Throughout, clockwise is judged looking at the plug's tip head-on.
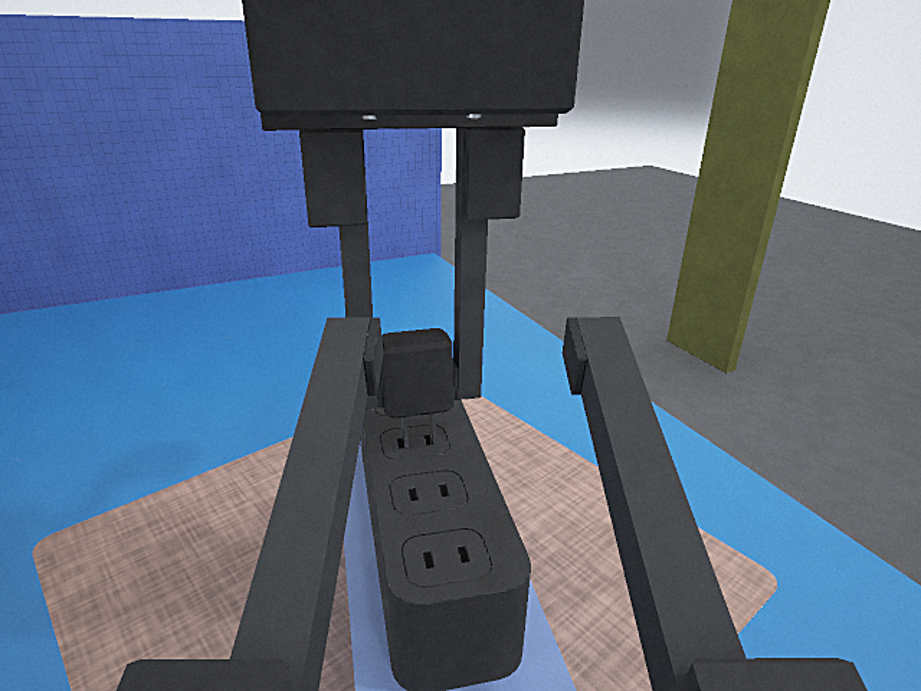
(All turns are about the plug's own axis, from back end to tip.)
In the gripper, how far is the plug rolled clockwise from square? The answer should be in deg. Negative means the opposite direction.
0
